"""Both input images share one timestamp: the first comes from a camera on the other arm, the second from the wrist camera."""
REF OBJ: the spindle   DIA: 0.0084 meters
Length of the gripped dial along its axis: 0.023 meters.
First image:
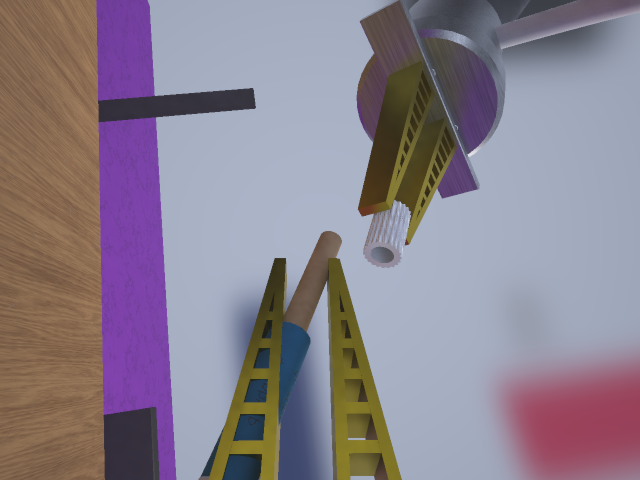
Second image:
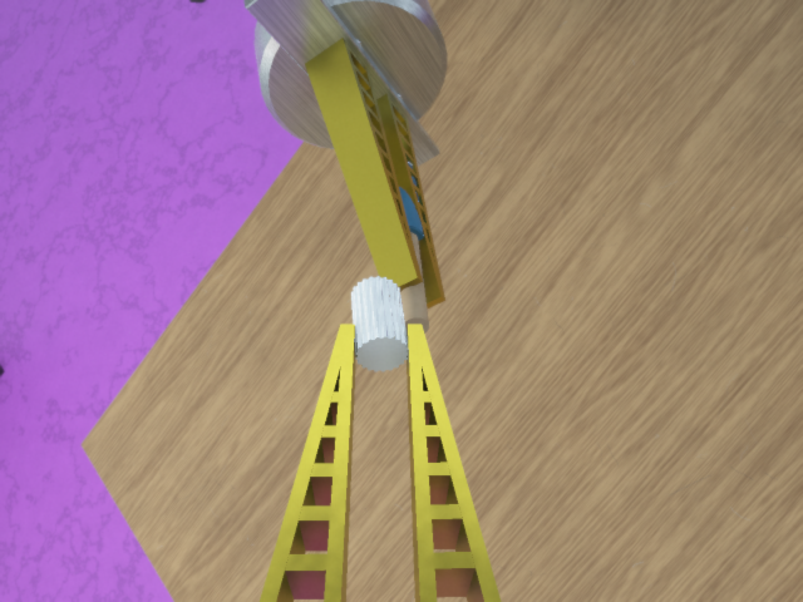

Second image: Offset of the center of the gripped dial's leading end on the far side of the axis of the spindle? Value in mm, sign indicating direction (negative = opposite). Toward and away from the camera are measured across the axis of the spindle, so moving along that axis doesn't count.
-16

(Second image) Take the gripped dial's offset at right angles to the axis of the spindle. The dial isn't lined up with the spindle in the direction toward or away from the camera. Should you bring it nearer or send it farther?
Farther

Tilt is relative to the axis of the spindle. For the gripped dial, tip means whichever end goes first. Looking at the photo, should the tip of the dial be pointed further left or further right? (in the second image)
It should be pointed further right.

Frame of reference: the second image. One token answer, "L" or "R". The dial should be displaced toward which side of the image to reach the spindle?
R

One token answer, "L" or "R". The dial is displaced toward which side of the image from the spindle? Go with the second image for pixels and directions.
L
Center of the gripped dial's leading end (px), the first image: (382, 255)
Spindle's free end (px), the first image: (331, 239)
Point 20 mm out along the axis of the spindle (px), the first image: (345, 206)
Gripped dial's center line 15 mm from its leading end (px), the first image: (389, 227)
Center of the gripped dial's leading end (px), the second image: (375, 294)
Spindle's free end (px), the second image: (416, 327)
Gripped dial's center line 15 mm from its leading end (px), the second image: (380, 332)
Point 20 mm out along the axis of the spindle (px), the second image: (421, 378)
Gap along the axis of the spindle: 0 mm
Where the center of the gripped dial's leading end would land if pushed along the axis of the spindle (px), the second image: (375, 293)
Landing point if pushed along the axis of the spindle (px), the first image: (381, 256)

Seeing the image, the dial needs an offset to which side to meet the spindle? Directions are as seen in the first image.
The left

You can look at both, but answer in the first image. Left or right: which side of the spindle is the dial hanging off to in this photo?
right
